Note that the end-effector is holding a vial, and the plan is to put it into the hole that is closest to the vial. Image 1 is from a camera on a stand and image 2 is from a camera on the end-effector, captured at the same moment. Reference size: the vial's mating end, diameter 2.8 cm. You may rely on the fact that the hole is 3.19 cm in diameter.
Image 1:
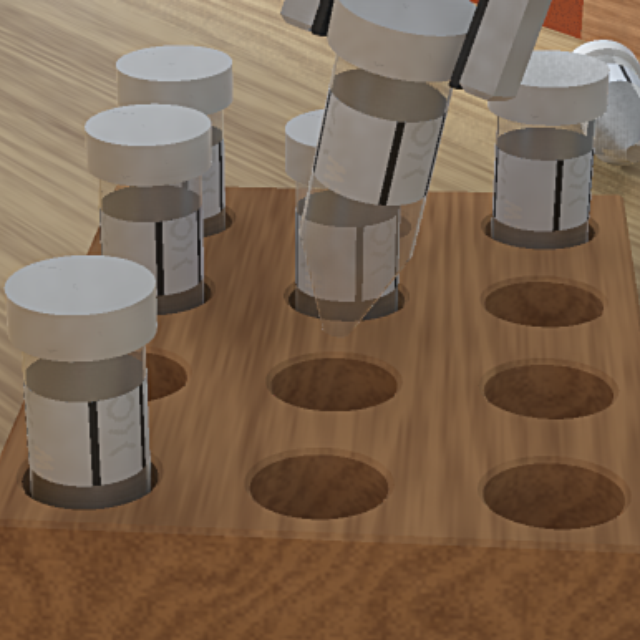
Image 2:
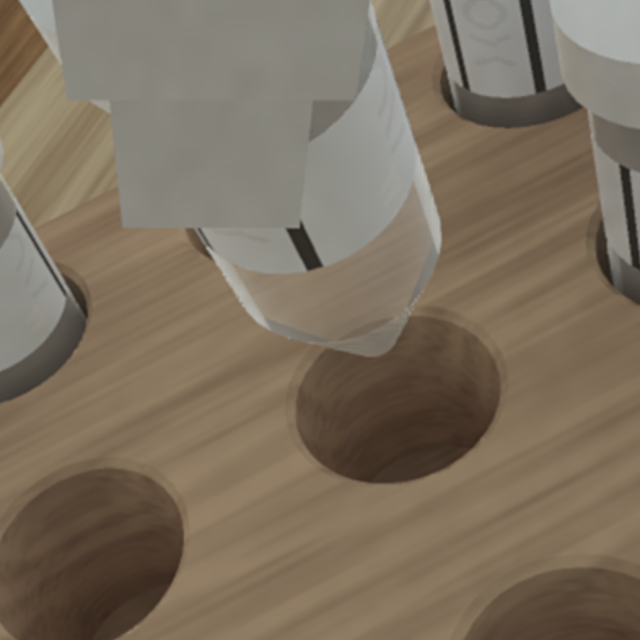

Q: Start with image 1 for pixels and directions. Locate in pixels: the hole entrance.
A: (334, 380)
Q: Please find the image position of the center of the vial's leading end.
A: (336, 329)
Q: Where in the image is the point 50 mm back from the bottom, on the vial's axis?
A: (377, 148)
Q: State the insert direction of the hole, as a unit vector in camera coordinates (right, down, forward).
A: [0.02, 0.88, 0.48]
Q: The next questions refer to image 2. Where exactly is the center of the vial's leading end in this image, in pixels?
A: (373, 335)
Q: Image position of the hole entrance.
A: (393, 390)
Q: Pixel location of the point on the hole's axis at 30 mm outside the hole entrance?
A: (347, 260)
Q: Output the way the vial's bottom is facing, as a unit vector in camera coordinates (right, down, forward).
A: [0.31, 0.47, 0.82]
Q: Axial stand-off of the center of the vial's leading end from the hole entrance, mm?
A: 14 mm
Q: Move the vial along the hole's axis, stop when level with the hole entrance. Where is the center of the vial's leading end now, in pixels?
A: (394, 393)
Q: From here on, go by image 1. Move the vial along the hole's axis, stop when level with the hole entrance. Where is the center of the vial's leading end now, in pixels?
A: (335, 380)
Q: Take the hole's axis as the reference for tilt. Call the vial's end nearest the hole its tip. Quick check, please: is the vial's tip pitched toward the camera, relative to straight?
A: No
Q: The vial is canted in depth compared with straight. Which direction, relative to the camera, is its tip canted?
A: Away from the camera
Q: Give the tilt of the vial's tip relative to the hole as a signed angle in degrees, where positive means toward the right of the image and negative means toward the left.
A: -10.5°
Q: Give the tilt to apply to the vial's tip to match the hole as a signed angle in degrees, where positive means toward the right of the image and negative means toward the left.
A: +10.5°
